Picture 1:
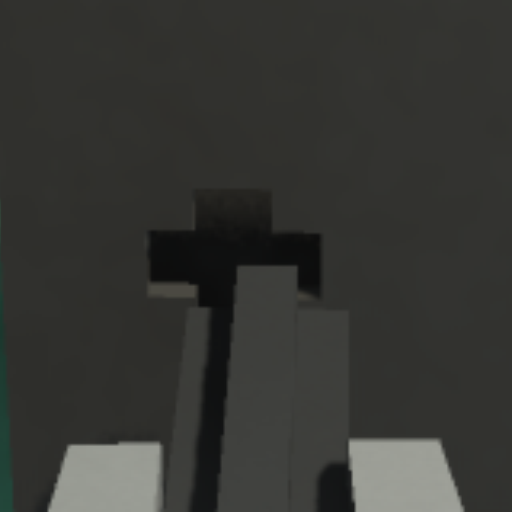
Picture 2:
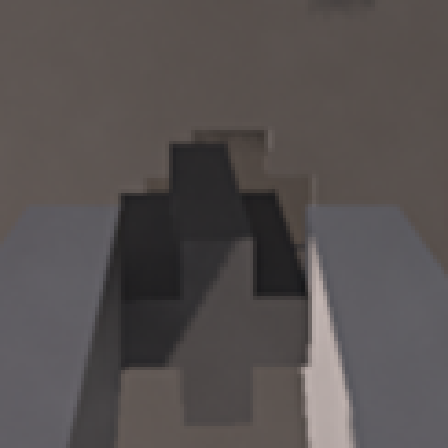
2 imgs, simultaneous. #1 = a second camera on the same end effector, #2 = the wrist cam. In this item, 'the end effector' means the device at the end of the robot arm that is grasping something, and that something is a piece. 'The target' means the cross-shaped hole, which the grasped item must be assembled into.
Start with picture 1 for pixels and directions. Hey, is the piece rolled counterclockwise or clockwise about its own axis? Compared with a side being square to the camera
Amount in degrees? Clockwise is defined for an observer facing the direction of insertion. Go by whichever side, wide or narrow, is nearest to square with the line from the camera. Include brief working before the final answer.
Across its tip, its midline runs from (188, 332) to (347, 334)
Square to the camera, that would run from (188, 328) to (347, 339)
So it's rolled about 3° counterclockwise
Answer: 3° counterclockwise
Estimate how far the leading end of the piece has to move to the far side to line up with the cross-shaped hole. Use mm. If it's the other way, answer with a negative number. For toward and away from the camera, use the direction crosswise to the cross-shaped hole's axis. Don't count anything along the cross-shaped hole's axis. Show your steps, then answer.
Picture 1: tip at (268, 333), cross-shaped hole at (233, 265)
Picture 2: tip at (197, 219), cross-shaped hole at (230, 213)
Let g be the gap along the axis, d the offset away from picture 1's camera, and s the offset to the right in picture 1
s ≈ 2.8 mm
In picture 1 it looks 4.4 mm out along the axis: 0.57 g + 0.82 d - 0.01 s = 4.4
In picture 2 it looks -0.2 mm out along the axis: 0.26 g - 0.92 d - 0.29 s = -0.2
Solving: g = 6.2 mm, d = 1.1 mm
Answer: -1.1
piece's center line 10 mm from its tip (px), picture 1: (262, 429)
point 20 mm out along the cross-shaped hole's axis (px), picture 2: (249, 290)
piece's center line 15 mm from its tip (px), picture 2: (208, 278)
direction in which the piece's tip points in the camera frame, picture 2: [-0.05, -0.22, 0.98]
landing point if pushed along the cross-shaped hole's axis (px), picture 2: (194, 197)
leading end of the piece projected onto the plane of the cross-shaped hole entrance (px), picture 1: (271, 280)
